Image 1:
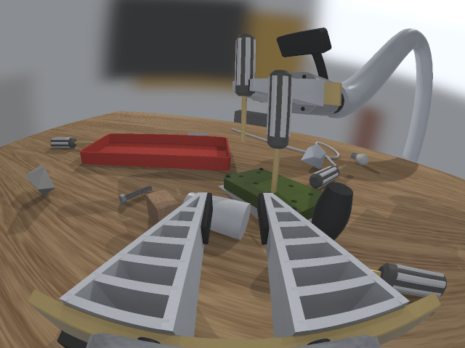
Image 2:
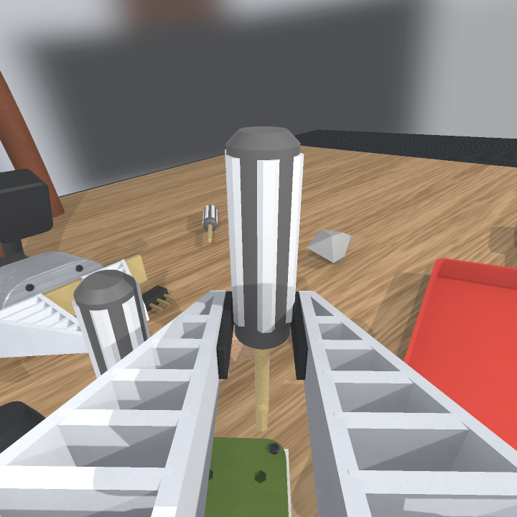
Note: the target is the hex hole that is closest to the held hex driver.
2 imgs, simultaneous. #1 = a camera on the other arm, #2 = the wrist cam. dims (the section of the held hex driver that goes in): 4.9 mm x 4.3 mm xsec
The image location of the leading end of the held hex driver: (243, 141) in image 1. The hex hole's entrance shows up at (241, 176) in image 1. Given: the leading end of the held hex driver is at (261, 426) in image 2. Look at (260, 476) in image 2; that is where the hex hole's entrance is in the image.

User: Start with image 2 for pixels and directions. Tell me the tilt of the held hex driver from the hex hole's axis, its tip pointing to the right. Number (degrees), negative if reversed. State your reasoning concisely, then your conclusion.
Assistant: Tip at (261, 426)
50 mm back along its center line: (262, 325)
If it were straight, that would be at (262, 325)
The difference has a component of 0.0 px to the right
At about 3.19 px/mm, that's 0.0 / 3.19 = 0.0 mm
Its tail end leans asin(0.0 / 50) = 0° that way
So: 0
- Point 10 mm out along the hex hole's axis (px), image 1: (241, 167)
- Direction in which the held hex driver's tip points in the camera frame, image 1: [-0.02, 0.95, 0.32]
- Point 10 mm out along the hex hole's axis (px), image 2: (260, 463)
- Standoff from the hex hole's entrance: 36.5 mm
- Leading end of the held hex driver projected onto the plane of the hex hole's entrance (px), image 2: (261, 479)
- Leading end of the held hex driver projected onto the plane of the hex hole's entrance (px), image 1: (241, 176)
